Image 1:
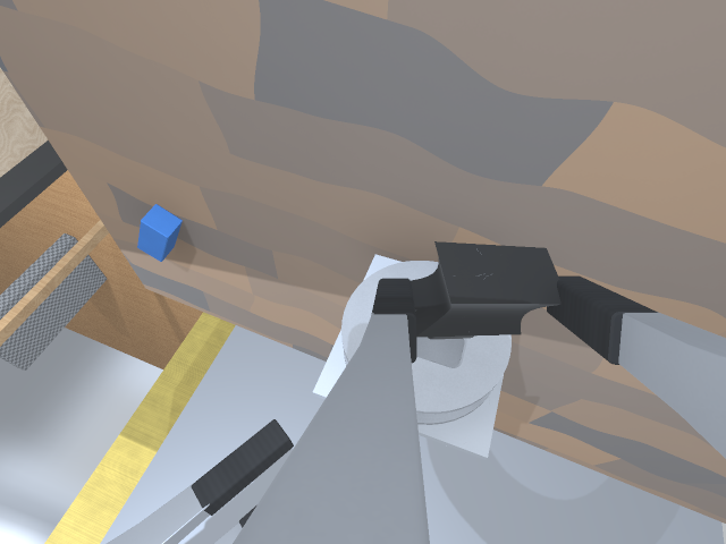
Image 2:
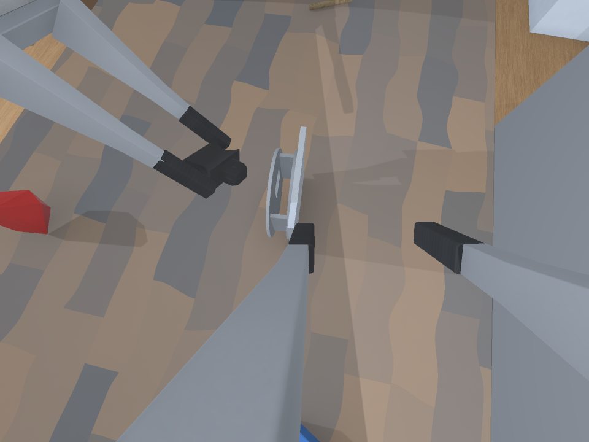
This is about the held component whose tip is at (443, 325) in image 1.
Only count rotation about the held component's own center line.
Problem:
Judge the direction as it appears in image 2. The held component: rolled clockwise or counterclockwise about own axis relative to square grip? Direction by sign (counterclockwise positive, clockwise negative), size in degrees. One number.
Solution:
-10

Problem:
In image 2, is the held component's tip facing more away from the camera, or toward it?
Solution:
toward
